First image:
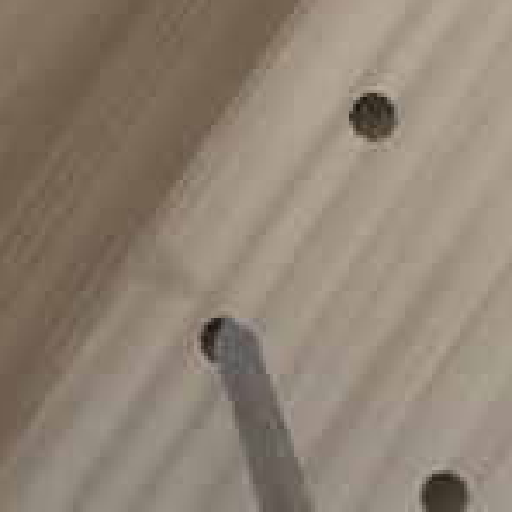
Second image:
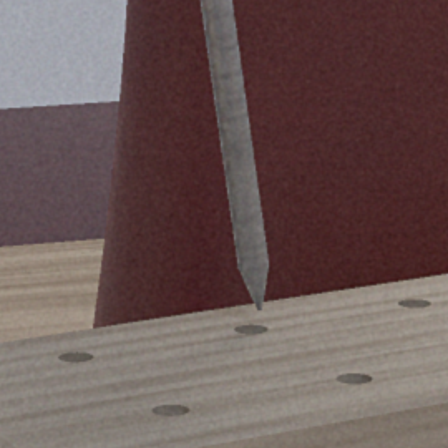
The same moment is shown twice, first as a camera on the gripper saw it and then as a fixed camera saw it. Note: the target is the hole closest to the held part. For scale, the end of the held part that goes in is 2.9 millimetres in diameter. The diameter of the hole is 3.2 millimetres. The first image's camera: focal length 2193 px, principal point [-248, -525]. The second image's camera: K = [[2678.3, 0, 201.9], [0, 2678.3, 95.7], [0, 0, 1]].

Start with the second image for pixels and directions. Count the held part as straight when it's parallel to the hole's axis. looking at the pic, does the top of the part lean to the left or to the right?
left

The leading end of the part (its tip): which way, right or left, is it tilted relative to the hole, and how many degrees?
Right, 8°

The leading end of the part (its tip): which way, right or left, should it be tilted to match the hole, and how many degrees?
Left, 8°

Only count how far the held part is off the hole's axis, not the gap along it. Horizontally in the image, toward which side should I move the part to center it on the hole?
The left.

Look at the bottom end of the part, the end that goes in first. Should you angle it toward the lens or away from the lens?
toward

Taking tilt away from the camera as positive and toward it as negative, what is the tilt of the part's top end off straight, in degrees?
-2°

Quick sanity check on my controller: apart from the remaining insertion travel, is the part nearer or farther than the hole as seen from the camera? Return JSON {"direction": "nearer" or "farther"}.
{"direction": "farther"}
